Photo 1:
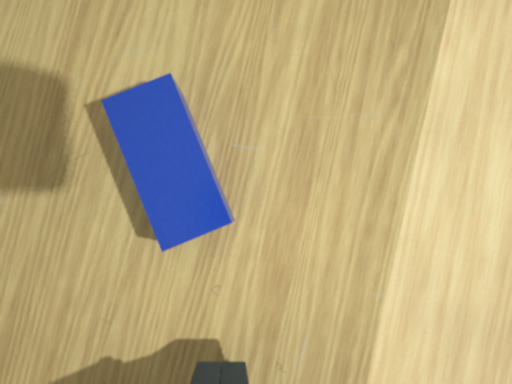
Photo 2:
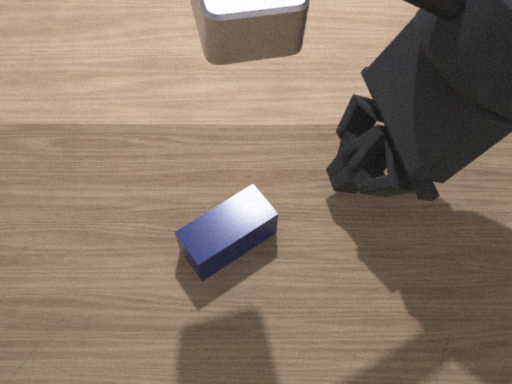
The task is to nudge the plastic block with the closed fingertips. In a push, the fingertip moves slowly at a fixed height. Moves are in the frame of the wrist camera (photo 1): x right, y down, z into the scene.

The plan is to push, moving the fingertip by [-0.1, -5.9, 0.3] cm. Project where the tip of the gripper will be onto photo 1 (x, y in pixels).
[218, 216]

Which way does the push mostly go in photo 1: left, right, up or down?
up

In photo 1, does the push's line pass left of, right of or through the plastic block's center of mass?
Right of it

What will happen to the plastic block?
It slides, and turns counterclockwise by about 10° (seen from above).
